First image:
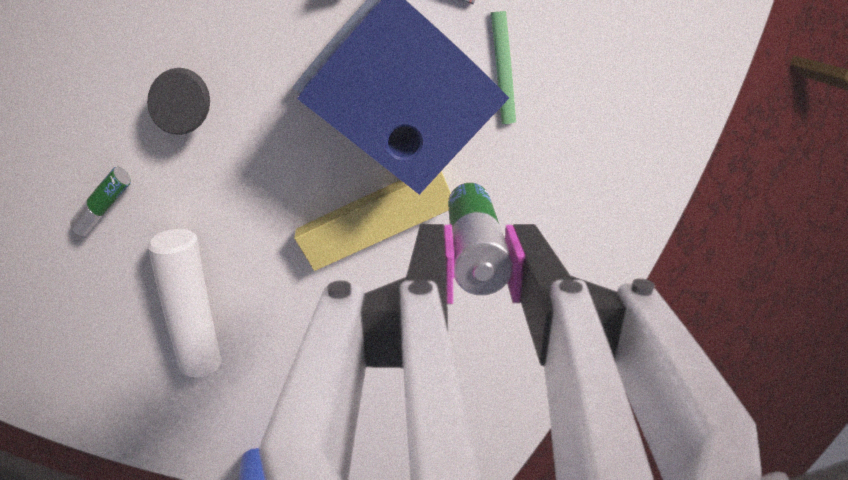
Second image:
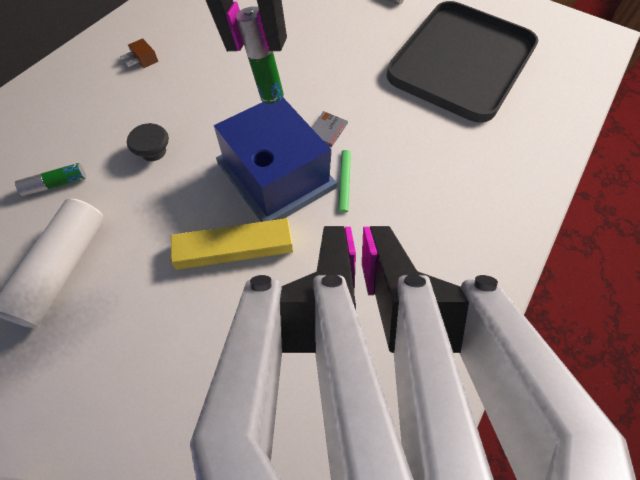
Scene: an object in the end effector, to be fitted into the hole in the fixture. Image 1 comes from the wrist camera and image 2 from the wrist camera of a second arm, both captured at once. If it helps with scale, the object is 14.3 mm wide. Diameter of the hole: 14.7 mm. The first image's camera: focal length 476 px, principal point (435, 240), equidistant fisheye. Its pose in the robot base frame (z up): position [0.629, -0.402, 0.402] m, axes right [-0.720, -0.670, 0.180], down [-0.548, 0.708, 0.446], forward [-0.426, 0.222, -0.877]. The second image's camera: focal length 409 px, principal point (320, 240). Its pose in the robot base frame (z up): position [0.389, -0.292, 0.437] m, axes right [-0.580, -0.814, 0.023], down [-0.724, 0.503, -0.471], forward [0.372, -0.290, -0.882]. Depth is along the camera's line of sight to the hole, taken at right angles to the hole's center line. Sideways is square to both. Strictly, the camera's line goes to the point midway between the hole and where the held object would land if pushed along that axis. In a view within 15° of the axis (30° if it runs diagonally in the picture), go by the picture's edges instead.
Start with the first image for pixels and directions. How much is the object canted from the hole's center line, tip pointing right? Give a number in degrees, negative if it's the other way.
7.4
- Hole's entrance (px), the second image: (262, 158)
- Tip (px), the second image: (272, 96)
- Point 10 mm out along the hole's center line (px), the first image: (407, 148)
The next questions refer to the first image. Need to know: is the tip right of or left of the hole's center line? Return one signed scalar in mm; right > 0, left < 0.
10
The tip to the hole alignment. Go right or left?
Left
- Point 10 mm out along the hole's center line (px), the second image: (261, 149)
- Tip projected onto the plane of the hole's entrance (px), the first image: (434, 149)
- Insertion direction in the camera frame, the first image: [-0.18, -0.45, 0.88]
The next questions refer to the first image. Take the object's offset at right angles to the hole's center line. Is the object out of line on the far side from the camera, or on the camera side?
On the far side from the camera, 10 mm.
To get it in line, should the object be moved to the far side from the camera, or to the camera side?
To the camera side, 10 mm.
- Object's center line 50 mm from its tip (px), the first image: (483, 270)
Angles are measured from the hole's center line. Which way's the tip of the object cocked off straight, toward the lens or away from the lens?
Away
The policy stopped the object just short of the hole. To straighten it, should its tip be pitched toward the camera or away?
Its tip should be pitched toward the camera.
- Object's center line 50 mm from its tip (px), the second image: (248, 13)
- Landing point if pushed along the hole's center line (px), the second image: (279, 165)
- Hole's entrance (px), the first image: (404, 142)
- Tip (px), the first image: (469, 202)
